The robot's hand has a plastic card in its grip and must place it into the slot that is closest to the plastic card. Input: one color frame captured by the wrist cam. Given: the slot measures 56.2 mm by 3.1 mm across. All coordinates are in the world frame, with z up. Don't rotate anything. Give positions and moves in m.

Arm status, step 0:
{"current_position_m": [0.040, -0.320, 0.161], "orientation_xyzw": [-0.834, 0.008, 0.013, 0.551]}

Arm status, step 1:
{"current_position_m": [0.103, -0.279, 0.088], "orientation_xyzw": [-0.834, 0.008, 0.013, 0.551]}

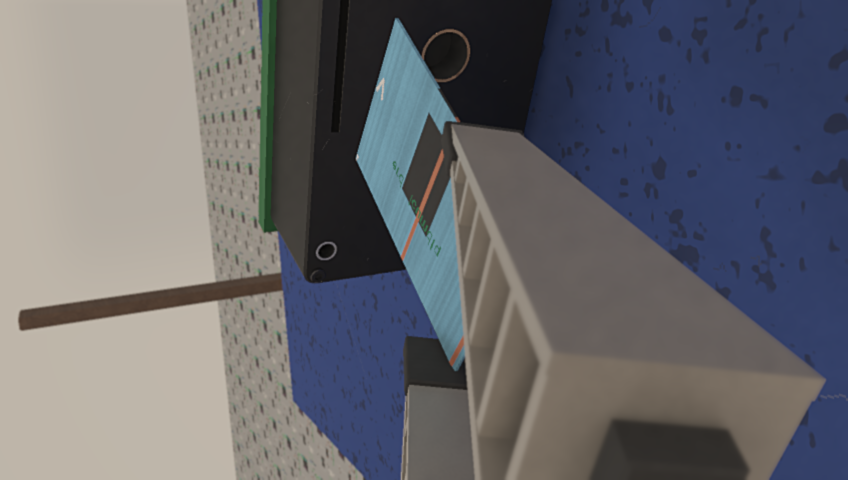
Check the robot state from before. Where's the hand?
[0.103, -0.279, 0.088]
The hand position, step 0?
[0.040, -0.320, 0.161]
